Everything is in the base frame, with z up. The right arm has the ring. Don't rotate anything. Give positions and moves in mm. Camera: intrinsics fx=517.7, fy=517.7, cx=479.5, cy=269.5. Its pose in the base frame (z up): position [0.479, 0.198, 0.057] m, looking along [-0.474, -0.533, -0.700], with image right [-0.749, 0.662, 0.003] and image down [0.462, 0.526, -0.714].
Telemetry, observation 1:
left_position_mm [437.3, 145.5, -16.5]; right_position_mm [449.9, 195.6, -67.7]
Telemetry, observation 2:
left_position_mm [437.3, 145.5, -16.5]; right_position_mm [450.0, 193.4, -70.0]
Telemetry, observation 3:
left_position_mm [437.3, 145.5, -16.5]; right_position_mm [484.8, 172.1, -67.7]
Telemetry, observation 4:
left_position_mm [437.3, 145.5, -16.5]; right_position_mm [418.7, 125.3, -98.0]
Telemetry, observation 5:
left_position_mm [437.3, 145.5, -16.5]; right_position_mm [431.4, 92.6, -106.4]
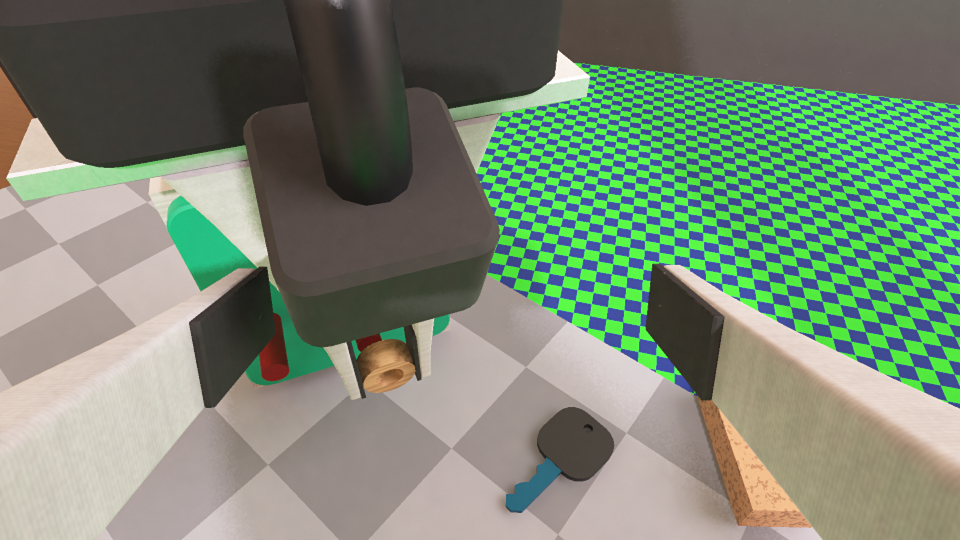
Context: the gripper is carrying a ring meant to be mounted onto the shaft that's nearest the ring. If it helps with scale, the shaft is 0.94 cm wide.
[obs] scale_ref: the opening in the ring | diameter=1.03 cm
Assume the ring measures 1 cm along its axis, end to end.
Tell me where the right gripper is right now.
[431.4, 92.6, -106.4]
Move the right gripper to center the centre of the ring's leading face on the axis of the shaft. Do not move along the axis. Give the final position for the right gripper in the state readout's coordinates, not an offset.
[434.3, 91.5, -105.8]
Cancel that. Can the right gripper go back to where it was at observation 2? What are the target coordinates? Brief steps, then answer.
Now at [431.4, 92.6, -106.4]
Move by [18.6, 100.8, 36.4]
x: 431.4 + 18.6 = 450.0
y: 92.6 + 100.8 = 193.4
z: -106.4 + 36.4 = -70.0
Final answer: [450.0, 193.4, -70.0]
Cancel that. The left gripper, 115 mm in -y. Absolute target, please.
[437.3, 30.5, -16.5]
